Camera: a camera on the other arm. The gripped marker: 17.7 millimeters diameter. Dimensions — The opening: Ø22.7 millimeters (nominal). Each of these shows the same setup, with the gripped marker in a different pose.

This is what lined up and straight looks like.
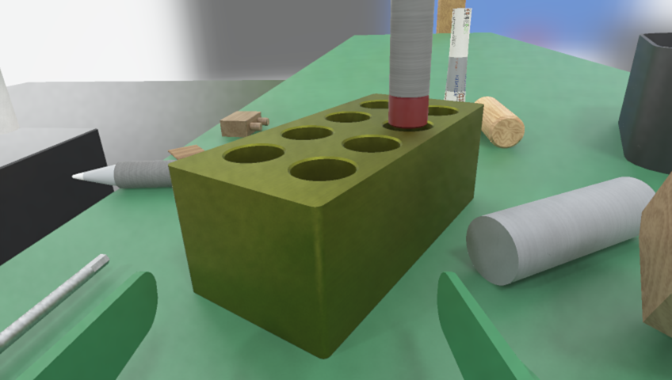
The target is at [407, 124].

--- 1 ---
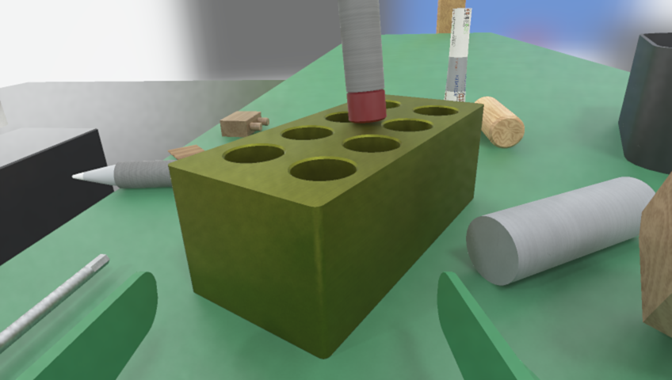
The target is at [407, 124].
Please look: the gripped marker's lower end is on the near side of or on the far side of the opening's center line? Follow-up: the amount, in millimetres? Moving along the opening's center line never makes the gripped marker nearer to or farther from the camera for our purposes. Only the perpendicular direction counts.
far side, 3.0 mm
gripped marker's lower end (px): [367, 120]
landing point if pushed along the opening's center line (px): [367, 122]
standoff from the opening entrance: 1.2 mm
